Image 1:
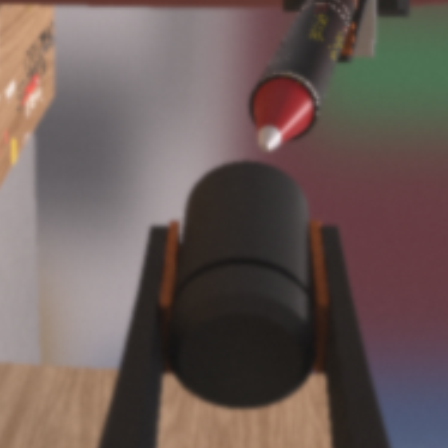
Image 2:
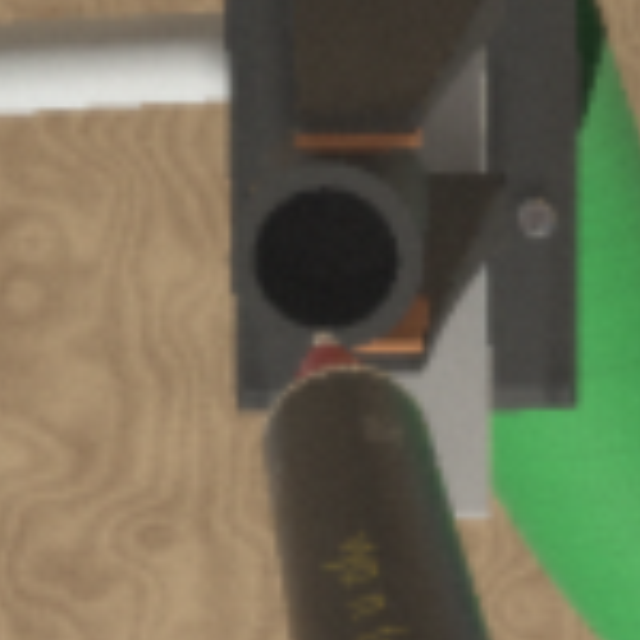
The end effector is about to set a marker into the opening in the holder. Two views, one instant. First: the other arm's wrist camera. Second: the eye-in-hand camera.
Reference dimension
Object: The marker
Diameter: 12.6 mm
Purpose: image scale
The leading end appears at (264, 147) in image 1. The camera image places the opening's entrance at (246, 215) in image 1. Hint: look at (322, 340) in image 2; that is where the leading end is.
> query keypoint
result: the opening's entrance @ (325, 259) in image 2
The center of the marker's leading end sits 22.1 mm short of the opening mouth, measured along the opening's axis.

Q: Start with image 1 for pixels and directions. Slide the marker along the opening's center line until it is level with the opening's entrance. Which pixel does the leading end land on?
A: (263, 220)
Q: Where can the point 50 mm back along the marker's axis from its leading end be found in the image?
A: (303, 65)
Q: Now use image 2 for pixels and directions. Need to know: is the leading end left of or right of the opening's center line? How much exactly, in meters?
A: right, 0.0009 m
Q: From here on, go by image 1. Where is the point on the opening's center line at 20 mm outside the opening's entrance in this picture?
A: (249, 148)
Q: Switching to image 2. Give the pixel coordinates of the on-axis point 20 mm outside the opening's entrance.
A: (312, 306)
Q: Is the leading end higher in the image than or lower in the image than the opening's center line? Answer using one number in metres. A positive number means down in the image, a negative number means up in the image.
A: 0.0024
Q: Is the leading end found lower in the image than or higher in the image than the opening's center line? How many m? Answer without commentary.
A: lower, 0.0024 m
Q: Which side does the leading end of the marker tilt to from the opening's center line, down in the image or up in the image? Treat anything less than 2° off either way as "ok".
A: up
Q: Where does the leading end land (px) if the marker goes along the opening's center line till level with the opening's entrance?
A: (336, 285)
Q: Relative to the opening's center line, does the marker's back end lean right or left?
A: right
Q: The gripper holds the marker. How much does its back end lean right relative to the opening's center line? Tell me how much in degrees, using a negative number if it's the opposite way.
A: 8
